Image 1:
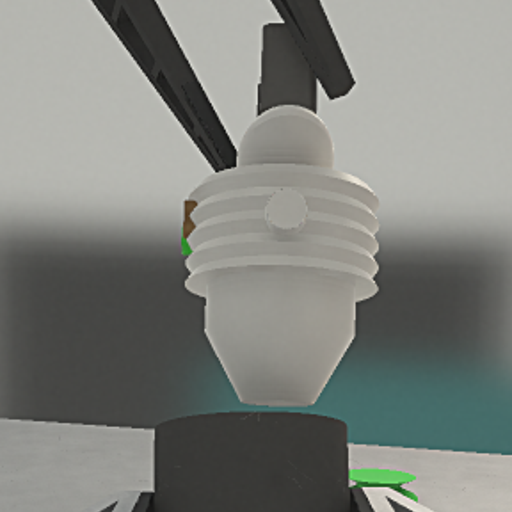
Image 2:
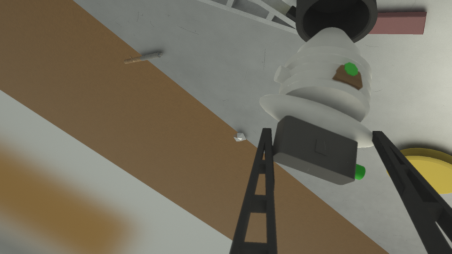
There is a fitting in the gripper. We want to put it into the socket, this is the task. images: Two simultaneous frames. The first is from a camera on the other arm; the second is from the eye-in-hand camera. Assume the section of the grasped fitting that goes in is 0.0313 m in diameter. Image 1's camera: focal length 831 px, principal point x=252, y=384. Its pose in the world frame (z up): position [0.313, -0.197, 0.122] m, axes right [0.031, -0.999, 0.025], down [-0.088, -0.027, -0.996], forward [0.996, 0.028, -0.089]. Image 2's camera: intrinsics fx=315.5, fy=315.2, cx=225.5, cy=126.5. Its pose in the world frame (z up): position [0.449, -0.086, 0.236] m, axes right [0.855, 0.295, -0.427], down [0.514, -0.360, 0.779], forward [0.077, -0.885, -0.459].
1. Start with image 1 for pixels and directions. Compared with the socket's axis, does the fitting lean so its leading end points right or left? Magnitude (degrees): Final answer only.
left, 3 deg
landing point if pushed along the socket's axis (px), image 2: x=331, y=30
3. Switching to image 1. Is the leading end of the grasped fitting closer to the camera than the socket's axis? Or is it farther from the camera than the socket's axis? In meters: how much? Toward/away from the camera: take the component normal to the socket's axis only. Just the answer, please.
farther, 0.0015 m
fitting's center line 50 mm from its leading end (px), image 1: x=284, y=170
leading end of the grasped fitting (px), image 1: x=277, y=403
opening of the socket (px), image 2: x=335, y=21
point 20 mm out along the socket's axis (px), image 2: x=336, y=52
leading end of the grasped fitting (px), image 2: x=331, y=38
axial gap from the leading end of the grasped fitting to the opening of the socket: 0.0056 m
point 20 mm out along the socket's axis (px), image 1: x=249, y=335
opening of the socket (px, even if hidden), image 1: x=250, y=429
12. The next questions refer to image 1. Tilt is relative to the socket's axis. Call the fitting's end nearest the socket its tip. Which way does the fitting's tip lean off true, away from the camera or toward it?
Away
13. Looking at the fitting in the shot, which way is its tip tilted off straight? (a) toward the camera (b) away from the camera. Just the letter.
b
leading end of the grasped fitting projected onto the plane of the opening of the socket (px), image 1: x=278, y=430
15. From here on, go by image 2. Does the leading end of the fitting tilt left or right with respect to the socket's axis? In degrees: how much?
right, 7 deg
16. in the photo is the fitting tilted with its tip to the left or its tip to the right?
right
